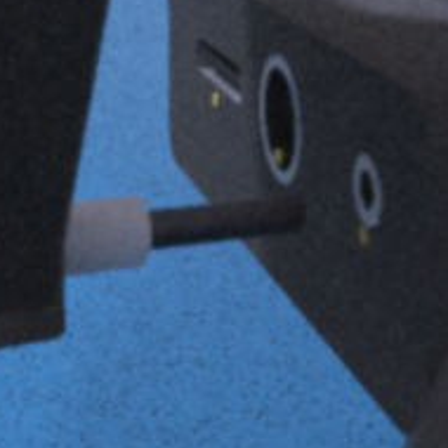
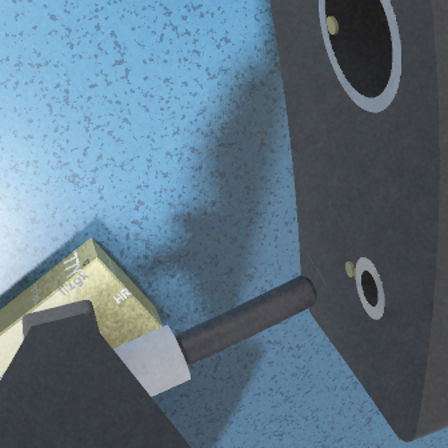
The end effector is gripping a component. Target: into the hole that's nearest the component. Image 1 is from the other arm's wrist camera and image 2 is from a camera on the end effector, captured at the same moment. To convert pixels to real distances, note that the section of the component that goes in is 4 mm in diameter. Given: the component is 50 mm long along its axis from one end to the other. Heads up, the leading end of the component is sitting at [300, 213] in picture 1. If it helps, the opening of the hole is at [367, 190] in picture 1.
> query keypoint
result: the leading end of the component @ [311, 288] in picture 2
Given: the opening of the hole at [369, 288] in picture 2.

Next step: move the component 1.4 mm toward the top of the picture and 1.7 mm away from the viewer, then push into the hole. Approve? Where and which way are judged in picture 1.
No. That move goes the wrong way. Swing the component's tail end 10 degrees away from the viewer, pivoting on its tip. Move the component 1.4 mm toward the top of the picture and 1.7 mm toward the viewer. Then slide it straight in.
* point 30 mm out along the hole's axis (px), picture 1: [82, 229]
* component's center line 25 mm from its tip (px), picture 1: [66, 239]
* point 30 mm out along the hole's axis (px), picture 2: [135, 353]
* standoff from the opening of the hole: 7.2 mm
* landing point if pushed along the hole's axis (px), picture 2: [362, 273]
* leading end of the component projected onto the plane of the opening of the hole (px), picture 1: [363, 204]
